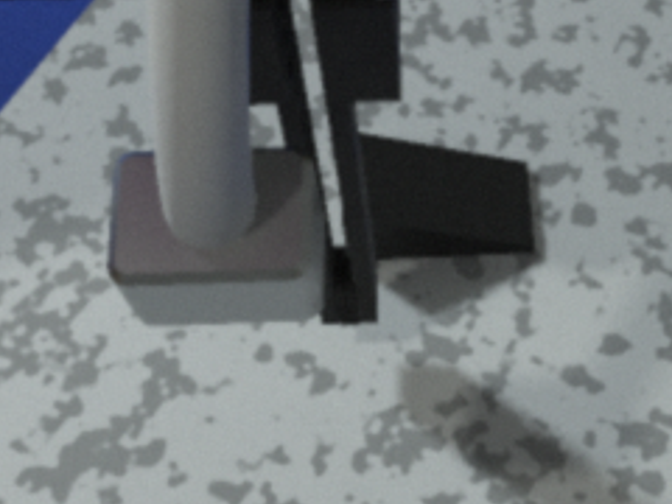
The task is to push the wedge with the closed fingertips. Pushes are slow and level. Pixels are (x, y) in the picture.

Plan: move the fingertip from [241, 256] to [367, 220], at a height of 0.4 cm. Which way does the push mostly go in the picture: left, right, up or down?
right

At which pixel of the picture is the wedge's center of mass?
[415, 199]

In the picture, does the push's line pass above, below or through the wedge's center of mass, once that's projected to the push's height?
Through it

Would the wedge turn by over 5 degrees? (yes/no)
no
